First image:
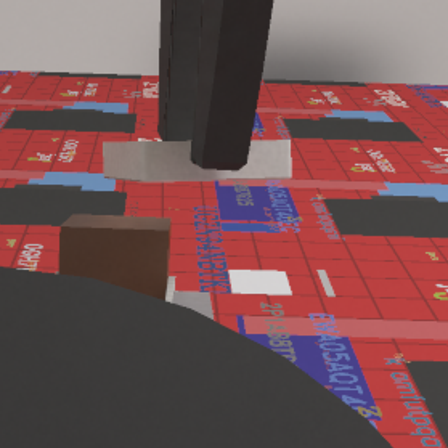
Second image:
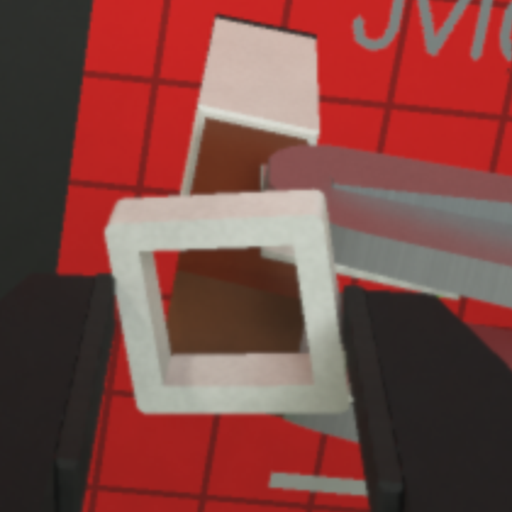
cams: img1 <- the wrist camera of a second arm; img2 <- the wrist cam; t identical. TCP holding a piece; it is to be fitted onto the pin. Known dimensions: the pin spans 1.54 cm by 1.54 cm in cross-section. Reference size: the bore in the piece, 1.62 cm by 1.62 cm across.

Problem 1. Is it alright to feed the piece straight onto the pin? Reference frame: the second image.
No. Tilt the piece's back end 3° to the right and 2° toward the viewer, pivoting on its leading end. Twist it 19° clockwise, as seen from its back end. Shift the piece 11 mm away from the viewer. Then guide it straight on.
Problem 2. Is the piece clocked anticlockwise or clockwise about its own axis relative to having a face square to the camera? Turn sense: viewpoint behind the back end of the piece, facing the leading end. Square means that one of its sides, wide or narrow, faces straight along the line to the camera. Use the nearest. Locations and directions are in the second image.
Anticlockwise
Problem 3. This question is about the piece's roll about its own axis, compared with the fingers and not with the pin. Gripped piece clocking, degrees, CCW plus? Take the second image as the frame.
+9°
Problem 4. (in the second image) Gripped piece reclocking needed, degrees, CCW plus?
-9°
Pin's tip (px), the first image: [118, 221]
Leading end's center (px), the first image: [193, 178]
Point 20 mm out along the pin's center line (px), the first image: [123, 87]
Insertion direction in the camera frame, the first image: [-0.04, 1.00, -0.02]
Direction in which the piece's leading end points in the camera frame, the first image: [0.01, 1.00, -0.07]
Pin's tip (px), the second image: [230, 344]
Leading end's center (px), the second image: [232, 288]
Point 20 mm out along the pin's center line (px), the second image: [219, 457]
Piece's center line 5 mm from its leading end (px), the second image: [227, 314]
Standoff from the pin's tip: 7 mm
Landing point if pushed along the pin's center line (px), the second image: [235, 257]
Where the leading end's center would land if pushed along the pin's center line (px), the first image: [191, 223]
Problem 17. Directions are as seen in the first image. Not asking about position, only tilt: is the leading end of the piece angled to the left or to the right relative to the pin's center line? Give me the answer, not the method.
Right
